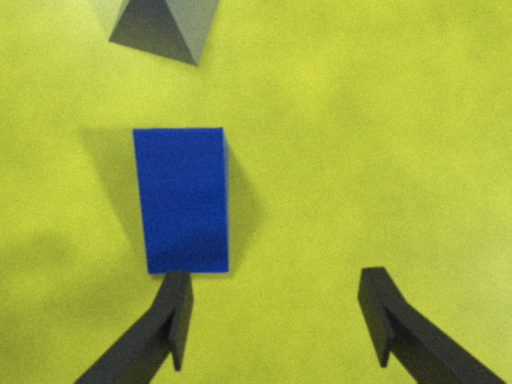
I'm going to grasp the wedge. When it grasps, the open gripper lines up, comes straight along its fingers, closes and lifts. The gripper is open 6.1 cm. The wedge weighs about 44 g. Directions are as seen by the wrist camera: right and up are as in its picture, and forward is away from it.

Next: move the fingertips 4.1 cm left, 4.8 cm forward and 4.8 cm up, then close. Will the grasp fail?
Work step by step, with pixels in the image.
Open fingertips: (125, 163) and (248, 161)
Their height above the table: 1.5 cm
Way in: clear.
The fingers overlap it by 1.2 cm from their tips.
Width at the pads: 4.0 cm
Once gripped, the pads press on it head-on.
Weight: about 44 g
Center of mass: (185, 187)
The pads can hold that.
Answer: No.
